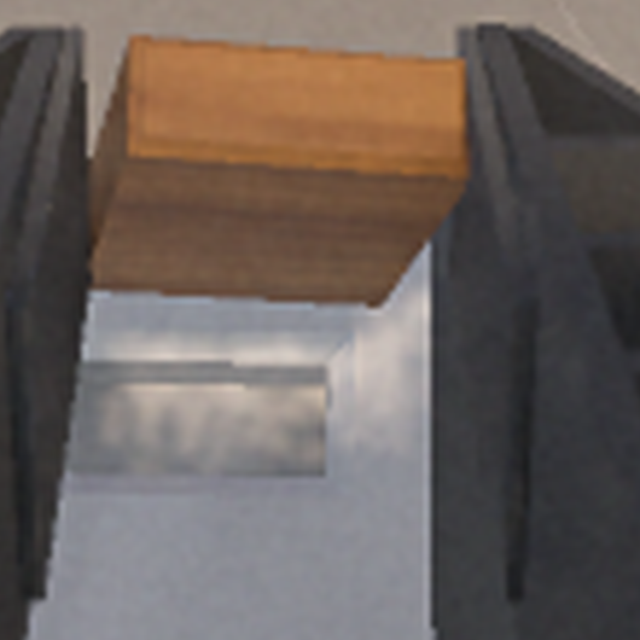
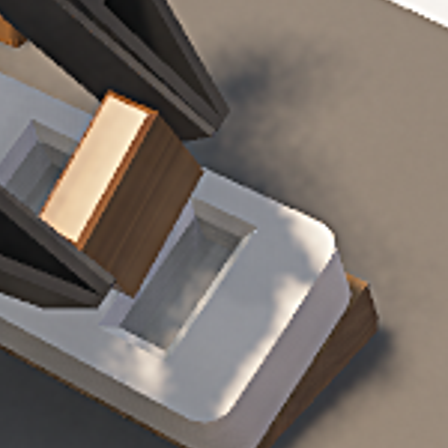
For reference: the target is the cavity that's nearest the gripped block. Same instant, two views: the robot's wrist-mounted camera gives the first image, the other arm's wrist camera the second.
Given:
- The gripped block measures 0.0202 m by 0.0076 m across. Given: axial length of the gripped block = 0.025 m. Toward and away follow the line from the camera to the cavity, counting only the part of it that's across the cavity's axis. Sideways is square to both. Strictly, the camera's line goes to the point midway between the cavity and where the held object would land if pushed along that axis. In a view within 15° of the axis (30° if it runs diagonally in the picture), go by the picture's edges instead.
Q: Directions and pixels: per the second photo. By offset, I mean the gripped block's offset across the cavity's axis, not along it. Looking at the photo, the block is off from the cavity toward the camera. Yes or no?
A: Yes

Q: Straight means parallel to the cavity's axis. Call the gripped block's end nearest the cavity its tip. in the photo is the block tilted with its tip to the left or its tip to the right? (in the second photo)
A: right

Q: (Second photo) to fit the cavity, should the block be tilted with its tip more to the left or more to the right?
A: left

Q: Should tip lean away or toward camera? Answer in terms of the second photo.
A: toward
